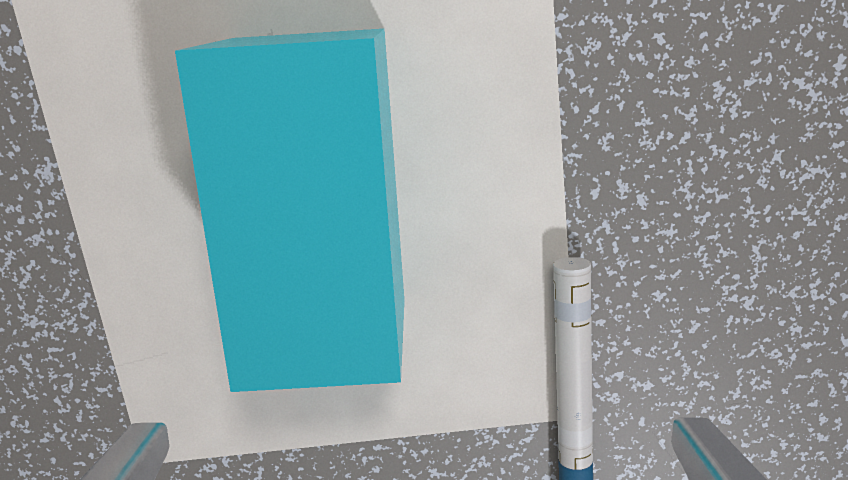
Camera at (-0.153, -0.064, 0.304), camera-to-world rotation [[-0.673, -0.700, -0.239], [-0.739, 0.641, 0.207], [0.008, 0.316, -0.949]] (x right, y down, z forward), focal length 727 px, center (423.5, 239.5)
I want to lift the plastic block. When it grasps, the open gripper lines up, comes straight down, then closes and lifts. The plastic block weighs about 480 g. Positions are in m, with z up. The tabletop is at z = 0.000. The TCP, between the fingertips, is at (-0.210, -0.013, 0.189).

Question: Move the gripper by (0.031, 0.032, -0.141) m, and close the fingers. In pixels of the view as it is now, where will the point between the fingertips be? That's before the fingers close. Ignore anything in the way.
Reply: (296, 211)

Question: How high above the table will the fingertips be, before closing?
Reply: 0.048 m

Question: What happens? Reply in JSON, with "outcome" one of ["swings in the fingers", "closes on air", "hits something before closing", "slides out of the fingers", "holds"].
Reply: {"outcome": "holds"}

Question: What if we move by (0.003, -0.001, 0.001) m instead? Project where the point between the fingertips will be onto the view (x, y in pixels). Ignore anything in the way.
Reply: (413, 422)
